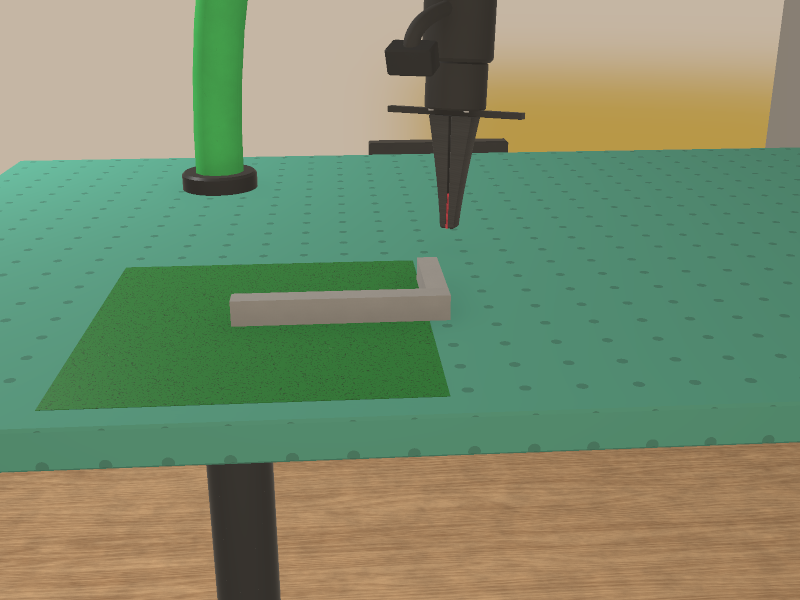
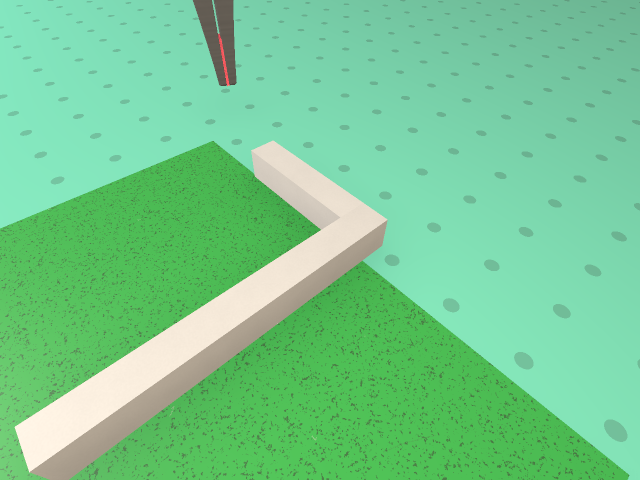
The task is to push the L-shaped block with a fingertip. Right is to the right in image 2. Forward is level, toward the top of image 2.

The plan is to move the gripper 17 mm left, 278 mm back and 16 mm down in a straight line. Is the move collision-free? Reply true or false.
false
